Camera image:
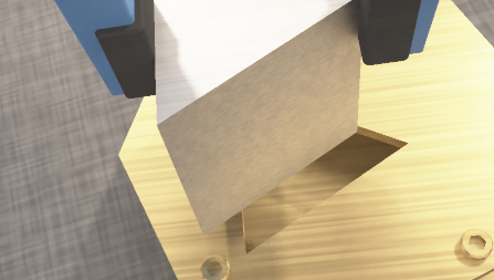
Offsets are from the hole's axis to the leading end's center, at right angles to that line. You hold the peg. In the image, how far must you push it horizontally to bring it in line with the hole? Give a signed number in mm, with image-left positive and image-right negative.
-10 mm
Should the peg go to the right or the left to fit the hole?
It should go to the right.
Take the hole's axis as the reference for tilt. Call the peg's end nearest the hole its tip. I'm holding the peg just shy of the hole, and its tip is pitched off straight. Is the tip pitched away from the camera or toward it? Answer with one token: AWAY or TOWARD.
TOWARD
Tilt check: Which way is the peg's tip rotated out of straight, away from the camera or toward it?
The tip is rotated 3.1° toward the camera.
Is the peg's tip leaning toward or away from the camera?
It's leaning toward the camera.
